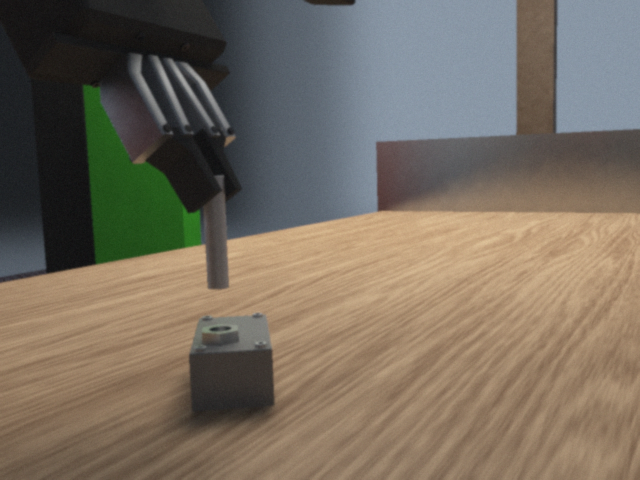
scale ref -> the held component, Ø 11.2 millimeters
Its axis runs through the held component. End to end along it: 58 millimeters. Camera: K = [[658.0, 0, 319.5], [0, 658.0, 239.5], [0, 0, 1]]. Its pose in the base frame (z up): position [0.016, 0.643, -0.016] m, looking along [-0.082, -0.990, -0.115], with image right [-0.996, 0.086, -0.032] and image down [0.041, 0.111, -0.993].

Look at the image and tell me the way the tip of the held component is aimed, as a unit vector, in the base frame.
[0.00, 0.00, -1.00]
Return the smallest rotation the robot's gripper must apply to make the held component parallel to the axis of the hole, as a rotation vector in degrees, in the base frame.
[0, 0, 0]
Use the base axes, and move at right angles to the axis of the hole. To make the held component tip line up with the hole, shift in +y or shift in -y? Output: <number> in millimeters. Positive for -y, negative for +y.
0.0
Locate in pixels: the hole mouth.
(220, 328)
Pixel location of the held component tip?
(218, 287)
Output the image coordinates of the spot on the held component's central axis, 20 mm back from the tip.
(216, 249)
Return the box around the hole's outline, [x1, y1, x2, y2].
[209, 326, 231, 331]
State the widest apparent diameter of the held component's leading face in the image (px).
22 px
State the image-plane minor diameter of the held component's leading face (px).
4 px
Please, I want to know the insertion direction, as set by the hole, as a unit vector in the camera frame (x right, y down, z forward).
[0.03, 0.99, 0.11]
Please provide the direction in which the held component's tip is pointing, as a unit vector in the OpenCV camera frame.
[0.03, 0.99, 0.11]
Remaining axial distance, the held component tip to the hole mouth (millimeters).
22.1 mm
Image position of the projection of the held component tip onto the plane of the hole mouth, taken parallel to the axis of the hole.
(220, 328)
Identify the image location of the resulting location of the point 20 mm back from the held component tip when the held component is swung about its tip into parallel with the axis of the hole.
(216, 249)
